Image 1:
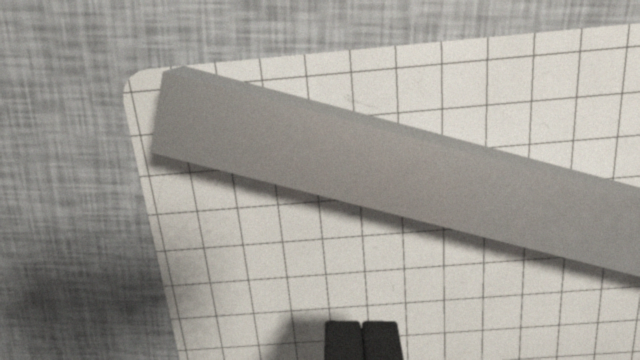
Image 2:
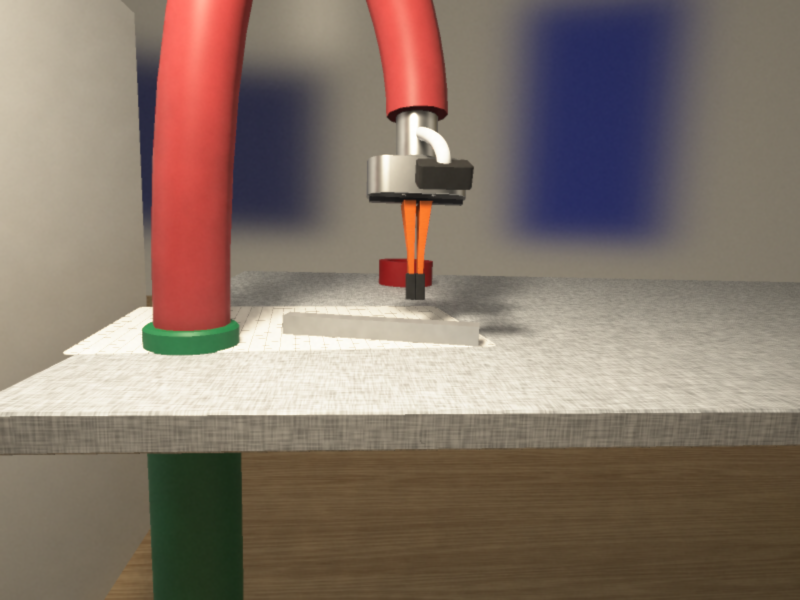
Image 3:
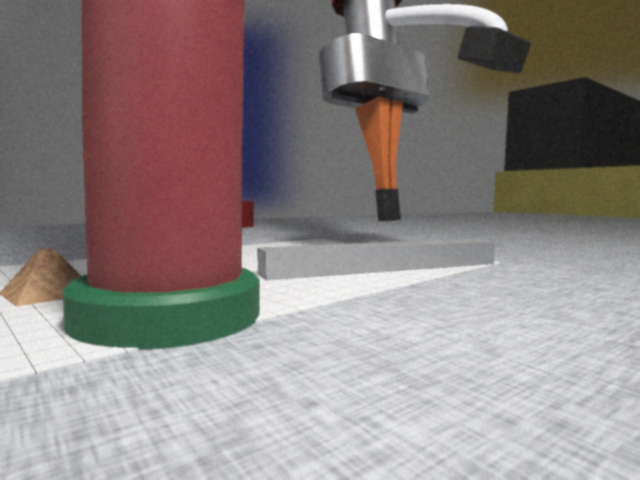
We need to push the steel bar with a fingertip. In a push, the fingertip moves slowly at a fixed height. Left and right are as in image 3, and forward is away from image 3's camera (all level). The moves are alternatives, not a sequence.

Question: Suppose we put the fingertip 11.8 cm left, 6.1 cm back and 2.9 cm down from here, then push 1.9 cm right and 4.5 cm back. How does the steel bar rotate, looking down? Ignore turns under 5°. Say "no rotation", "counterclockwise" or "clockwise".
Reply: counterclockwise

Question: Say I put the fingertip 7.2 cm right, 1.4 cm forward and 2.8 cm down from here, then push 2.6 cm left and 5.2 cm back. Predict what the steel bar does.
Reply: It slides, and turns clockwise by about 15° (seen from above).

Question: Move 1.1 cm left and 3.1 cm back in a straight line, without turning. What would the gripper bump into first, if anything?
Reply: Nothing
